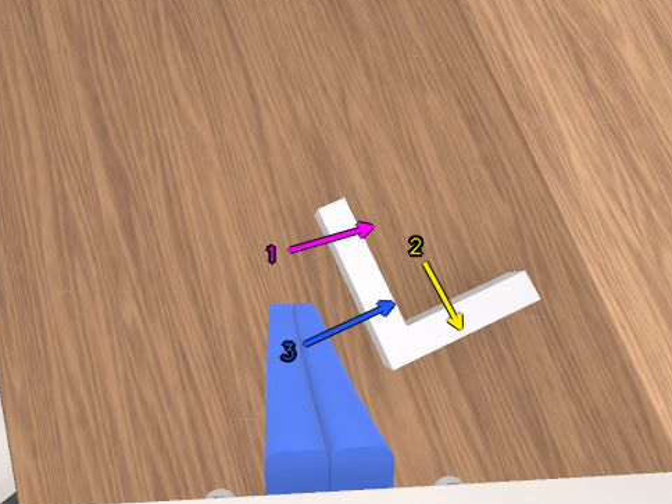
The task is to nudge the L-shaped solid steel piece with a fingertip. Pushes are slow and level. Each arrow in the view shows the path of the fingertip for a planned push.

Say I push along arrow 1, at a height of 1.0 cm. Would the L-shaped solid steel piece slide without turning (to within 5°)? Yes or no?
No
